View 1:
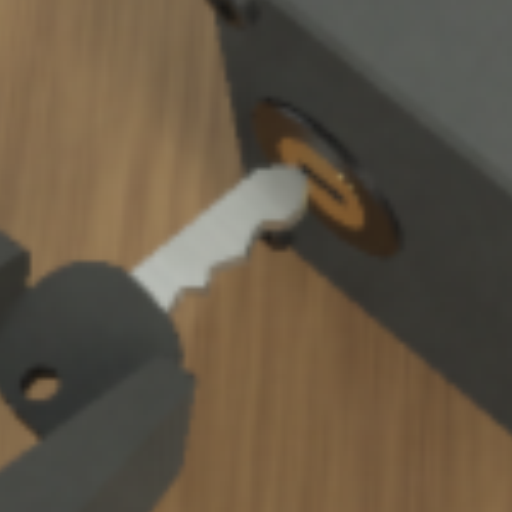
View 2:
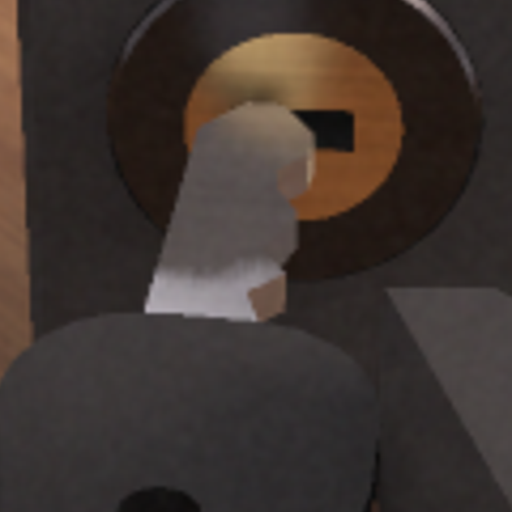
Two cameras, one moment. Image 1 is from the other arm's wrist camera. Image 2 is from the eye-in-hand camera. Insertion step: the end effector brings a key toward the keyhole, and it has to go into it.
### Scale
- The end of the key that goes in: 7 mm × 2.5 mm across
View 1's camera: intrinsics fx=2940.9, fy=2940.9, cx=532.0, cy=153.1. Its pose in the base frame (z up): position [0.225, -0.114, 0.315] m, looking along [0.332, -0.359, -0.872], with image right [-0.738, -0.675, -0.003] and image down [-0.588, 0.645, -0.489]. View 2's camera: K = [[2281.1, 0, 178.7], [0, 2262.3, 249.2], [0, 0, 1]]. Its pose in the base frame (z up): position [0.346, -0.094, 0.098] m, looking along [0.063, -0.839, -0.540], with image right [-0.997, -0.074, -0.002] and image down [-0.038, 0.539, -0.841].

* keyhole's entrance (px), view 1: [322, 183]
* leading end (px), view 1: [301, 177]
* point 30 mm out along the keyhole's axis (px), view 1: [124, 366]
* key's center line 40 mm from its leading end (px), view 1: [15, 411]
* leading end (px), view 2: [265, 121]
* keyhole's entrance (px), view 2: [293, 129]
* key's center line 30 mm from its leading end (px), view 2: [181, 455]
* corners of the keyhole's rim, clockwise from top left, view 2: [232, 106], [355, 110], [353, 151], [232, 147]
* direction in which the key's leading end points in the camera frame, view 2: [0.17, -0.59, 0.79]
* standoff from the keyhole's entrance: 1 mm
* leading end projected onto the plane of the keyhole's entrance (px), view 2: [266, 110]
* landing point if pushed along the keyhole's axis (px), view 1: [310, 169]

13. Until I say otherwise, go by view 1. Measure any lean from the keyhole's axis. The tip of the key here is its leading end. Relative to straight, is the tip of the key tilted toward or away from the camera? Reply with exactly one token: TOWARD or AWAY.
TOWARD

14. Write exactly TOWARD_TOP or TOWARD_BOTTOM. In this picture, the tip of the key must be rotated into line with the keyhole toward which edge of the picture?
TOWARD_TOP

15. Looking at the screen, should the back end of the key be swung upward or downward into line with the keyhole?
downward

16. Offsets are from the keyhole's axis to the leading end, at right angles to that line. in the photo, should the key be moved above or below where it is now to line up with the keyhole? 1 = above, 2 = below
2

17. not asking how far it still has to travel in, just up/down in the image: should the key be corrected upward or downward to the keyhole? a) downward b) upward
a
